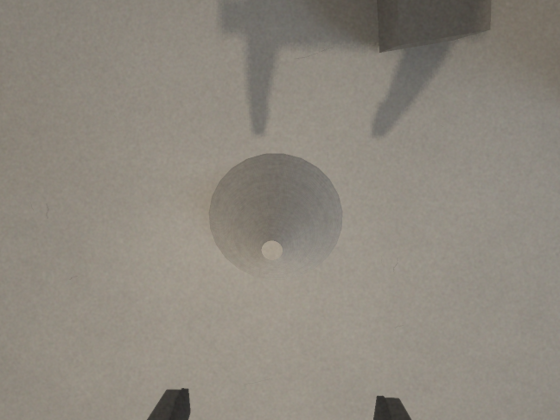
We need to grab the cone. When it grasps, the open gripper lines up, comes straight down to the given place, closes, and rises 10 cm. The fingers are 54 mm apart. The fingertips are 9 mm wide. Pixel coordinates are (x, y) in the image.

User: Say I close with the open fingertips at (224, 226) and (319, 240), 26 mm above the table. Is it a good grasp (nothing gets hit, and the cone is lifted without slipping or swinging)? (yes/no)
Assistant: no
